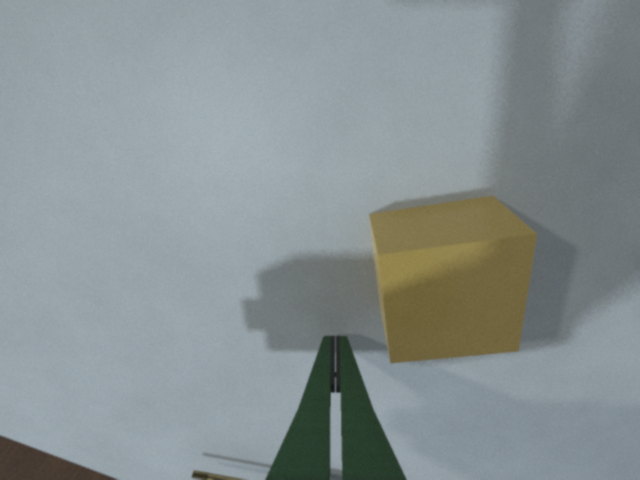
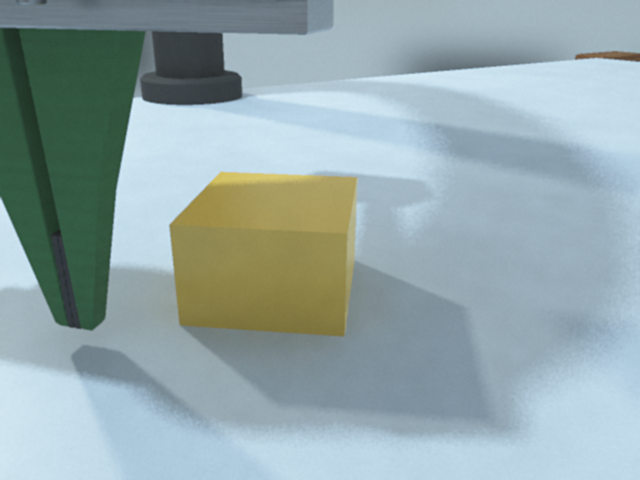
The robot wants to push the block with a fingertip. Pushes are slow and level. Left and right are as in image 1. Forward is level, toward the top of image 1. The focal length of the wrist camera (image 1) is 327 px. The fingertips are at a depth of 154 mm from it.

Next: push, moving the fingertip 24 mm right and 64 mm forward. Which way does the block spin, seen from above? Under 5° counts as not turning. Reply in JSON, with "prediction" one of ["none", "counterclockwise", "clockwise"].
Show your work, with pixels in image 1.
The push goes from [335, 339] to [402, 217].
In image 1, it goes mostly up.
The center of mass is at [441, 280]. Projected to the push's height, it's at [433, 265].
The push's line passes left of the center of mass.
Pushing up, left of the center of mass, turns it clockwise.
Answer: {"prediction": "clockwise"}

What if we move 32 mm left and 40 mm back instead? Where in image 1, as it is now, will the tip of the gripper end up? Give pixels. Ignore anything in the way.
[272, 391]

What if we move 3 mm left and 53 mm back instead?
[326, 408]
